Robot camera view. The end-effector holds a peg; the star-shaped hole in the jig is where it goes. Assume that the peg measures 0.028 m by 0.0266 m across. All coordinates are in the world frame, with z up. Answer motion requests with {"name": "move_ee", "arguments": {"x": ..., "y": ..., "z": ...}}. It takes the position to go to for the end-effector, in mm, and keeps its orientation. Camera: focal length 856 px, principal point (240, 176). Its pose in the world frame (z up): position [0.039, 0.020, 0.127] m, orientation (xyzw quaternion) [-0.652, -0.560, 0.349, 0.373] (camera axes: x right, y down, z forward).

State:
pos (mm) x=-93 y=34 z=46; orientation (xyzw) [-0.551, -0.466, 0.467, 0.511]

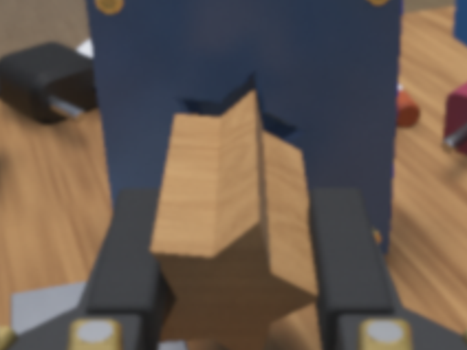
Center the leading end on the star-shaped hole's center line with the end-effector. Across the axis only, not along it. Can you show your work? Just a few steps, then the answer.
Now at x=-93 y=34 z=46
Move by x=0 y=0 z=-5
x: -93 + 0 = -93
y: 34 + 0 = 34
z: 46 - 5 = 41
Answer: {"name": "move_ee", "arguments": {"x": -93, "y": 34, "z": 41}}
